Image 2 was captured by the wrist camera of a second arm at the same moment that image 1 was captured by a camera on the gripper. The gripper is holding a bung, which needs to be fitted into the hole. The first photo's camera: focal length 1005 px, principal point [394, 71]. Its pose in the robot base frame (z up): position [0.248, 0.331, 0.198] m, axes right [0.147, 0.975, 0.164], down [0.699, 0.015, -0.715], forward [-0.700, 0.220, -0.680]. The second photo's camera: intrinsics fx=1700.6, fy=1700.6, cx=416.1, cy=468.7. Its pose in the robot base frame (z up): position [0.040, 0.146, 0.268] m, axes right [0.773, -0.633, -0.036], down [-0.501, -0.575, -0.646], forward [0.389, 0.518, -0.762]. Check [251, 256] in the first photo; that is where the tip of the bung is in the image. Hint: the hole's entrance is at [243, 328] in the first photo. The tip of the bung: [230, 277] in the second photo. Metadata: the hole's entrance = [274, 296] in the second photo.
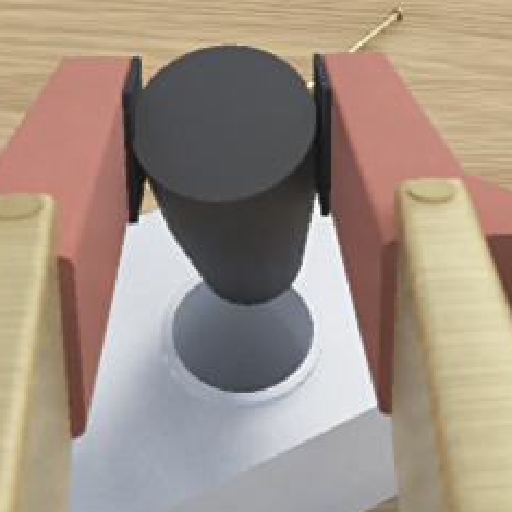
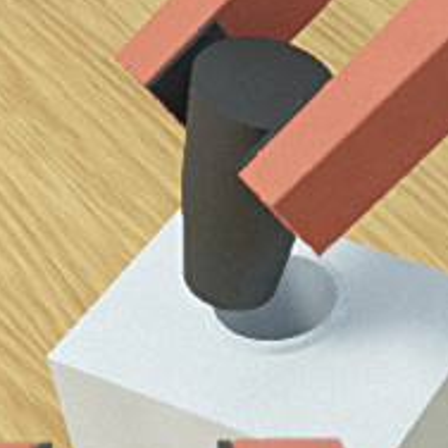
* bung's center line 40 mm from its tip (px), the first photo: [226, 133]
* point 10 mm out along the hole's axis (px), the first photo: [247, 294]
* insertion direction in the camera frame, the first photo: [-0.16, 0.71, 0.68]
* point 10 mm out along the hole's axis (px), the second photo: [269, 256]
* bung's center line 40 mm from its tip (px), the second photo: [262, 100]
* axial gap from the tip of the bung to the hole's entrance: 9.0 mm
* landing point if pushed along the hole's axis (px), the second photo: [236, 313]
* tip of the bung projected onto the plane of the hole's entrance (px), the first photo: [247, 287]
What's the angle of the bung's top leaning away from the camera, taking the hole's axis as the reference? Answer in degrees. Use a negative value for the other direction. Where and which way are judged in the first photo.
-12
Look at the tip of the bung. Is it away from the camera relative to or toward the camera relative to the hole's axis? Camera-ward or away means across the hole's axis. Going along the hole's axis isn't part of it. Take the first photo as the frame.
away
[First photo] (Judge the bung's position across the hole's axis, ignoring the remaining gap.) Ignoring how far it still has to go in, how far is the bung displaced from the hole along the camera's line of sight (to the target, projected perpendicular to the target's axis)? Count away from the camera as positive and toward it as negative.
+8.0 mm
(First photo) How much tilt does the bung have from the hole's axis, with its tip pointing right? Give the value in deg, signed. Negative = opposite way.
7
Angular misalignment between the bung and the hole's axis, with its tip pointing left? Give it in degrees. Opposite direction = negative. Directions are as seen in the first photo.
-7
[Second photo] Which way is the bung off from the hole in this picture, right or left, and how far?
Left, 7.4 mm
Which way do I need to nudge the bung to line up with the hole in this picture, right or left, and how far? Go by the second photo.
Right, 7.4 mm
